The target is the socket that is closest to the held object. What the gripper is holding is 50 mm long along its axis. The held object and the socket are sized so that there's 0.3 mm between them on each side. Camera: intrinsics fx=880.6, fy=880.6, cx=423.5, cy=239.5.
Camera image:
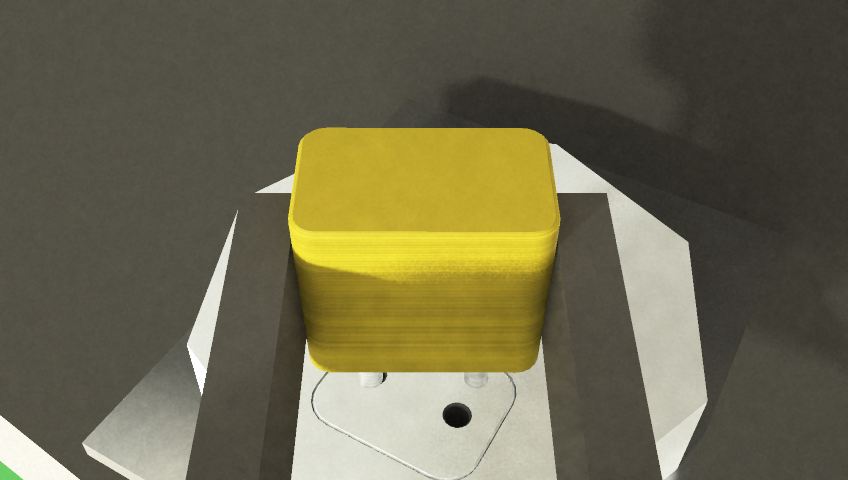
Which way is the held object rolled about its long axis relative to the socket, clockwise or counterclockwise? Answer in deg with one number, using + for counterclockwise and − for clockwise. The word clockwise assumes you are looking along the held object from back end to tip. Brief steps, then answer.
Across its tip, its midline runs from (359, 379) to (487, 380)
Matched to the socket, that would run from (368, 354) to (480, 407)
So it's rolled about 29° counterclockwise
=> 29
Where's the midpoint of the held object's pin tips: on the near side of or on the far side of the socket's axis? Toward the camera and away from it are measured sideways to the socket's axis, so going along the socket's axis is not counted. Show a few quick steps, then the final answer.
Tip at (423, 379), socket at (414, 394)
Gap along the axis ≈ 13.3 mm
Pushed straight in, it lands at (422, 419)
Its miss has a component of 25.4 px to the near side
Scale that way ≈ 4.4 px/mm
Offset = 25.4 / 4.4 = 5.8 mm
=> Near side
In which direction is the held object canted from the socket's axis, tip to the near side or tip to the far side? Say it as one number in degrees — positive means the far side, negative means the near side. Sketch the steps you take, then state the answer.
Tip at (423, 379)
50 mm back along its center line: (424, 177)
If it were straight, that would be at (429, 174)
The difference has a component of 3.4 px to the near side
At about 4.83 px/mm, that's 3.4 / 4.83 = 0.7 mm
Its back end leans asin(0.7 / 50) = 1° that way, so its tip points to the far side
=> 1
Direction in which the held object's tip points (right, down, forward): [0.00, 0.68, 0.73]
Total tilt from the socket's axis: 1°
